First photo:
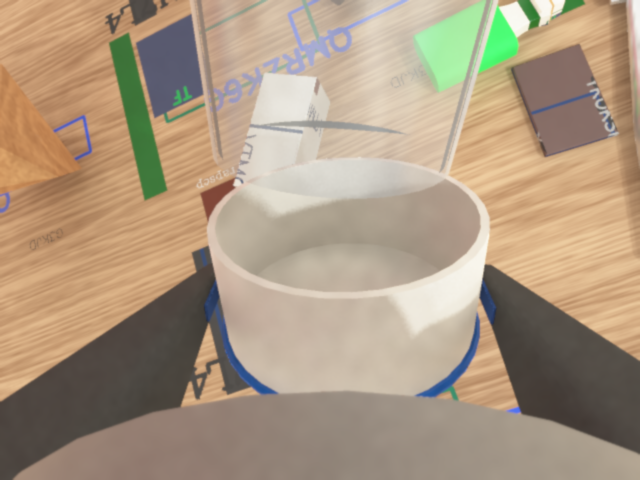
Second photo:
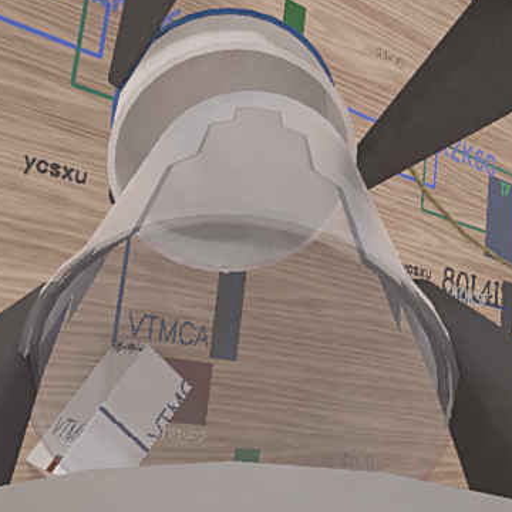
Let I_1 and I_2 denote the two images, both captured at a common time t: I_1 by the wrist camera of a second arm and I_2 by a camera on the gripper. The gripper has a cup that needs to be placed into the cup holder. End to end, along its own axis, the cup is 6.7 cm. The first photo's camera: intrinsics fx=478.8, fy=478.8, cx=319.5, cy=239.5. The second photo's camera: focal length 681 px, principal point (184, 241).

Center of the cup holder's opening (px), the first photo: (345, 211)
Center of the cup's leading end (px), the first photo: (331, 153)
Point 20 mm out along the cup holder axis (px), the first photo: (342, 122)
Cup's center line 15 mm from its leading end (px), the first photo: (336, 75)
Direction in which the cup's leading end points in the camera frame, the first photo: [-0.05, 0.88, 0.46]
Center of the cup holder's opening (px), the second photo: (231, 167)
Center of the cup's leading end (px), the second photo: (249, 192)
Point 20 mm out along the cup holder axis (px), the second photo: (238, 204)
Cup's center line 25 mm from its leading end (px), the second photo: (244, 249)
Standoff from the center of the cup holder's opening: 1.44 cm
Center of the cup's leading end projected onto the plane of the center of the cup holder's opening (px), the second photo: (244, 166)
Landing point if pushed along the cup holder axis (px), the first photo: (334, 215)
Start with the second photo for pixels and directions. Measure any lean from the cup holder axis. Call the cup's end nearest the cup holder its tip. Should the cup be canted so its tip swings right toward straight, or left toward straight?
Left
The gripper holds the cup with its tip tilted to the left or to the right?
The tip is tilted to the right.
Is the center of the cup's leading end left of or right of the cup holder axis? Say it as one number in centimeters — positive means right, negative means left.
0.30
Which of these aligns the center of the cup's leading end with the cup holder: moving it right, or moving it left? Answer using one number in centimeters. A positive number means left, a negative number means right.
0.30
